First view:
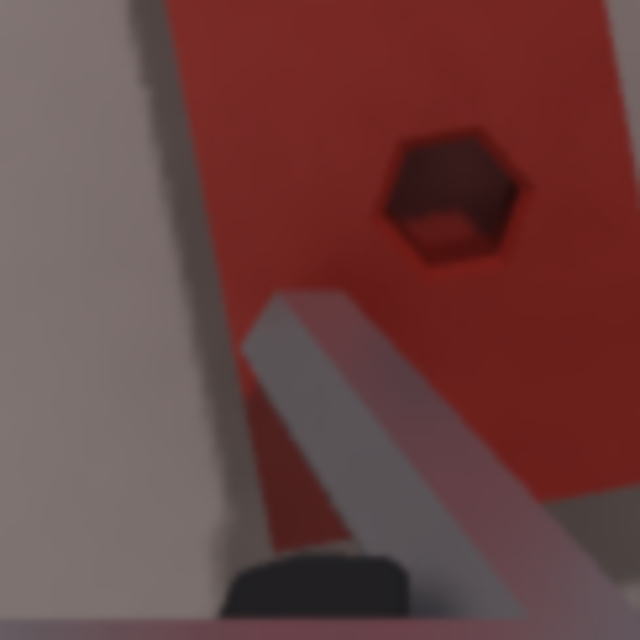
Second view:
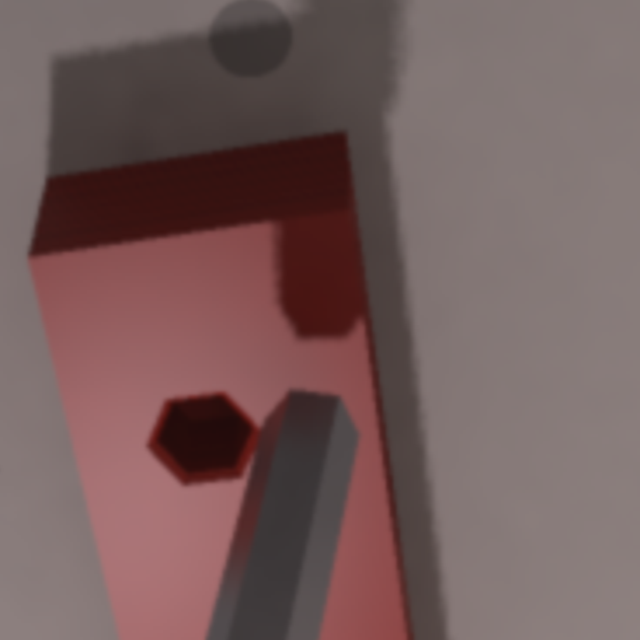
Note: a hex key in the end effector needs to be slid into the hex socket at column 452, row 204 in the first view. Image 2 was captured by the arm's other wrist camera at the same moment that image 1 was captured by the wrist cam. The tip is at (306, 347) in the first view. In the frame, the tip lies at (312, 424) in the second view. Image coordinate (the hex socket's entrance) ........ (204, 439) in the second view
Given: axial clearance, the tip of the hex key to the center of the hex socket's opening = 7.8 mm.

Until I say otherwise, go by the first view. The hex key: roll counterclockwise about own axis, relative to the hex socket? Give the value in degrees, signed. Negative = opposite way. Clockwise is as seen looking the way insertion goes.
-13

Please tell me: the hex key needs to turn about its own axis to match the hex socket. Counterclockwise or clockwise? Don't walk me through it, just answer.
Counterclockwise

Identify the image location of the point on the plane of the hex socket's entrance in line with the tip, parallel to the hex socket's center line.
(307, 320)

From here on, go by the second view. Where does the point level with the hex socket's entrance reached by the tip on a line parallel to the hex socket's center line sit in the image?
(312, 369)

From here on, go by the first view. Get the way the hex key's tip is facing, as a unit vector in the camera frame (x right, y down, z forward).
[-0.14, -0.06, 0.99]

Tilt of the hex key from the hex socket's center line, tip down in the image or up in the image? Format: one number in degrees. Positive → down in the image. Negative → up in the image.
2

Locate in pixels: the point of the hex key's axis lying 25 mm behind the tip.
(372, 435)

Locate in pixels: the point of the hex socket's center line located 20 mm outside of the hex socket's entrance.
(469, 262)

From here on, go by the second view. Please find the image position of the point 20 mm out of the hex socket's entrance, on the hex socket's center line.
(192, 592)

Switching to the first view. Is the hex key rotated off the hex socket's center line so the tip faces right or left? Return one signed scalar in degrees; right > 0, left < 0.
-7

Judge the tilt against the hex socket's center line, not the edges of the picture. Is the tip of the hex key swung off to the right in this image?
No.

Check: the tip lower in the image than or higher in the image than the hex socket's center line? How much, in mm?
6.5 mm lower

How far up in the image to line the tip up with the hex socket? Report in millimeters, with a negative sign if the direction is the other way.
6.5

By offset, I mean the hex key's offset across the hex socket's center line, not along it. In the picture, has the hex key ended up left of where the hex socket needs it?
Yes

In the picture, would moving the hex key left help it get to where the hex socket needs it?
No
